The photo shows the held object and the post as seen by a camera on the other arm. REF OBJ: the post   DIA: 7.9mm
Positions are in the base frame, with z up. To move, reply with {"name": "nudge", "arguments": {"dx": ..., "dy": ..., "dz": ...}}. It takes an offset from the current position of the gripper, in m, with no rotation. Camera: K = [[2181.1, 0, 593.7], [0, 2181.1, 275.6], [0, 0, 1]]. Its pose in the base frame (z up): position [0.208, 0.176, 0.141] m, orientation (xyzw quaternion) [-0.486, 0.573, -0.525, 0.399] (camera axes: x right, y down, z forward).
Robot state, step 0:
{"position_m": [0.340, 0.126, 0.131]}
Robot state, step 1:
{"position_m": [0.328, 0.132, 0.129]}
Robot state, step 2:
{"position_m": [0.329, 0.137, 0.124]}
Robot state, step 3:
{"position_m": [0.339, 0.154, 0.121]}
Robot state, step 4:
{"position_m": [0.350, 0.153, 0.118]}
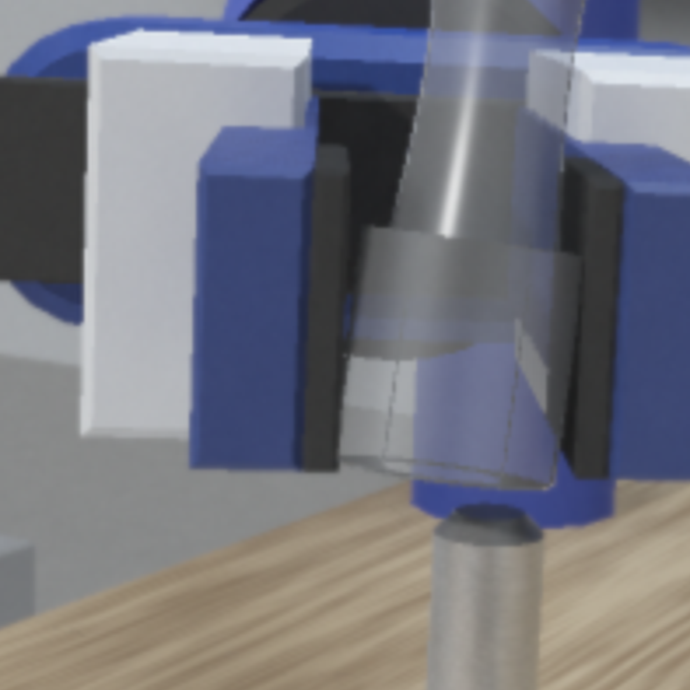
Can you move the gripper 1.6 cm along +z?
{"name": "nudge", "arguments": {"dx": 0.000, "dy": 0.000, "dz": 0.016}}
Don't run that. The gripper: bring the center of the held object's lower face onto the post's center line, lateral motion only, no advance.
{"name": "nudge", "arguments": {"dx": 0.002, "dy": -0.004, "dz": 0.000}}
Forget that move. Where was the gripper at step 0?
[0.340, 0.126, 0.131]
